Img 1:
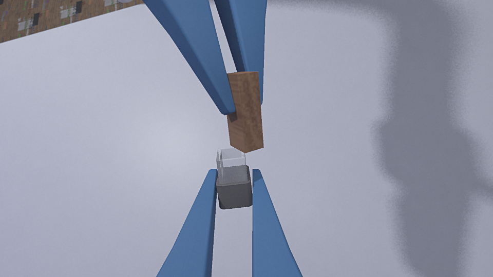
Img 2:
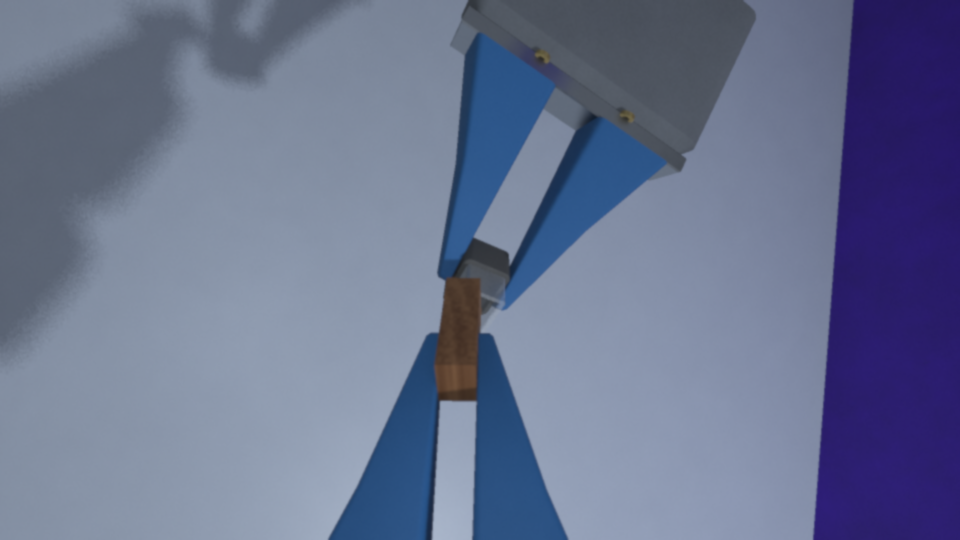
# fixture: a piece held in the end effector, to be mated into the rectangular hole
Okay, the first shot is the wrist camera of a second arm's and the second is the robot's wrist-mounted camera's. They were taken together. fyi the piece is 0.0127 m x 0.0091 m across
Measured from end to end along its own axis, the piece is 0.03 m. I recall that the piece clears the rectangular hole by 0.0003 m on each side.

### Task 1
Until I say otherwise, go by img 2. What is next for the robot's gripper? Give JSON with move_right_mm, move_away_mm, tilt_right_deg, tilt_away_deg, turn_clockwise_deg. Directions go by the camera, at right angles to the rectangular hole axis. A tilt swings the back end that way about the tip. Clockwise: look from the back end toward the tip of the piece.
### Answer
{"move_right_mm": 3.2, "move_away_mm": 11.7, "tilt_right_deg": 0, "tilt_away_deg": 0, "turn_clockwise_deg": 28}
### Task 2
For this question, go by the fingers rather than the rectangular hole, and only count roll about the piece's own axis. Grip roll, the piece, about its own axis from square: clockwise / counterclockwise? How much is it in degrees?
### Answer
0.0°
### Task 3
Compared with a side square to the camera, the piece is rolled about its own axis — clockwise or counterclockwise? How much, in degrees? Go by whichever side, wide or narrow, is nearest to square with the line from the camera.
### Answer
6.4° counterclockwise
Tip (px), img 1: (246, 146)
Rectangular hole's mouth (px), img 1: (230, 152)
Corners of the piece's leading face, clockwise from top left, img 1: (230, 145), (247, 140), (263, 147), (245, 153)
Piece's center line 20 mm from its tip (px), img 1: (242, 99)
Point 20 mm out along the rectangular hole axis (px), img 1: (225, 110)
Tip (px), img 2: (464, 295)
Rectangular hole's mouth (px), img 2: (474, 313)
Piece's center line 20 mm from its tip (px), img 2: (459, 349)
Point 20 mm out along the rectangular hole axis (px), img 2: (470, 364)
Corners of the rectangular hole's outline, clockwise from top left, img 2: (469, 292), (498, 304), (478, 332), (450, 321)
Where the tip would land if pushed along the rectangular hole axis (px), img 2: (465, 282)
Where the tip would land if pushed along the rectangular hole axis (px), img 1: (247, 158)
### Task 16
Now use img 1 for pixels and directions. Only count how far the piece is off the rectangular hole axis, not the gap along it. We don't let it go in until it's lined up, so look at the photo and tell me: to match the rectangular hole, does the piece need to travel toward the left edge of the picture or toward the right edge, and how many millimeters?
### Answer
Toward the left edge, 7.3 mm
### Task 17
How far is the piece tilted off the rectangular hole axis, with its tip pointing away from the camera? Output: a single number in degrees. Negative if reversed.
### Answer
0.0
